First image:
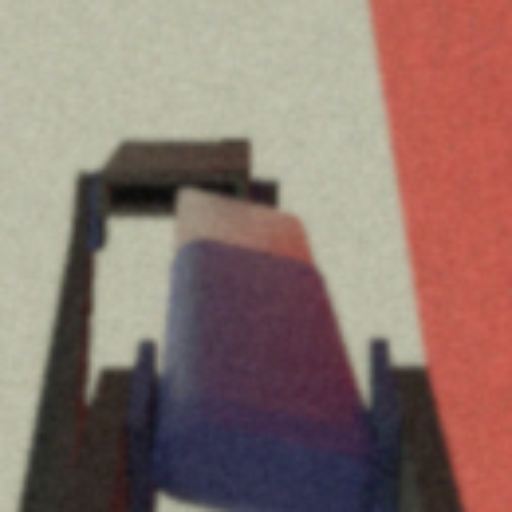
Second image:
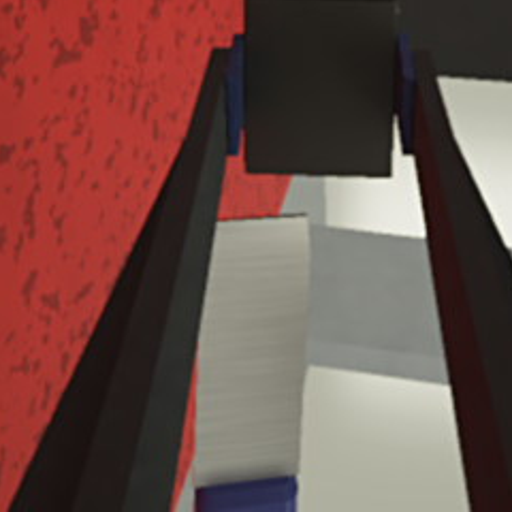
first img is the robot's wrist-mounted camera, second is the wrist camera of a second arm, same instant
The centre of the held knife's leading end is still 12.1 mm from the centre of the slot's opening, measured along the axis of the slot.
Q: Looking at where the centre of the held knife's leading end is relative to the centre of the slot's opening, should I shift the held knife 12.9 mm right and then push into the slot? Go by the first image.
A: No. That move goes the wrong way. Tilt the held knife's rear end 2.1° left, pivoting on its leading end. Roll it 14.0° counterclockwise, as seen from its rear end. Move the held knife 12.9 mm left. Then push it straight in.
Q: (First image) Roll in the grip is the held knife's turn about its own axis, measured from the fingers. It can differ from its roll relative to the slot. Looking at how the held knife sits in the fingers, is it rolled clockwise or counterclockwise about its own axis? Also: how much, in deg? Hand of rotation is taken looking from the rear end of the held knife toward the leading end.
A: Clockwise, 14.0°
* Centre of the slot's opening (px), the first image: (173,195)
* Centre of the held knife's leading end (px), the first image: (238,204)
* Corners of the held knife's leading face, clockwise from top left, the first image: (184,188), (294,213), (292,219), (183,194)
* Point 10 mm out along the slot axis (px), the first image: (170,203)
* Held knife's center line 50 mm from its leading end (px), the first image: (245,267)
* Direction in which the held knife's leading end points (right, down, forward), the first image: [-0.05, -0.07, 1.00]
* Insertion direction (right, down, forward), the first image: [-0.01, -0.05, 1.00]
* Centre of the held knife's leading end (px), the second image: (256,217)
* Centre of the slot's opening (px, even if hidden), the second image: (319,166)
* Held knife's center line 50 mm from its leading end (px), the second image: (248,436)
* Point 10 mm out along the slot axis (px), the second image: (318,211)
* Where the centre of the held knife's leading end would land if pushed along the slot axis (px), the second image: (256,163)
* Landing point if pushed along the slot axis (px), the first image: (239,193)
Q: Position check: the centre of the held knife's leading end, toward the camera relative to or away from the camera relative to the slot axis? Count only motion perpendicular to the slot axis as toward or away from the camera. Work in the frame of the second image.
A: Away
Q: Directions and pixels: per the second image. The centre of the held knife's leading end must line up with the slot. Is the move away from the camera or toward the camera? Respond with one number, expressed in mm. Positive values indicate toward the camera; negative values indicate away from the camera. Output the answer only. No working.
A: +1.4
